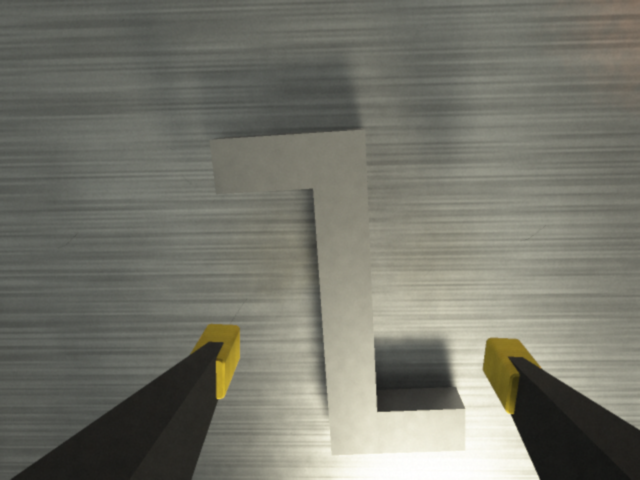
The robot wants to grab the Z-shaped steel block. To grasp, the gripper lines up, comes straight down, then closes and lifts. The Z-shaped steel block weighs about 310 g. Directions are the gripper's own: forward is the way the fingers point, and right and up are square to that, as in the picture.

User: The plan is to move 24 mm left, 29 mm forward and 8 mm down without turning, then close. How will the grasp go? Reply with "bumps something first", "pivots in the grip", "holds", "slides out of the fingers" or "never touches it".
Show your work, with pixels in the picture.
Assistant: Open fingertips: (186, 322) and (385, 332)
Their height above the table: 7 mm
Way in: clear.
The fingers overlap it by 7 mm from their tips.
Width at the pads: 16 mm
Once gripped, the pads press on it head-on.
Weight: about 310 g
Center of mass: (346, 298), 12 mm horizontally from the middle of where it's gripped
The pads can hold that.
Answer: holds

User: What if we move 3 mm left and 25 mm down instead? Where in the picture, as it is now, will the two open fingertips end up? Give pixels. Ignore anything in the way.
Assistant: (231, 417) and (463, 430)

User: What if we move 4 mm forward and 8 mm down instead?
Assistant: (243, 359) and (476, 371)

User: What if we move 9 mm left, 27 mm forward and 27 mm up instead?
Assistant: (228, 227) and (441, 237)

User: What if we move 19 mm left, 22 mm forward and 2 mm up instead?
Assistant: (194, 303) and (405, 313)

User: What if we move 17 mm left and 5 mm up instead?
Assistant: (180, 323) and (424, 335)
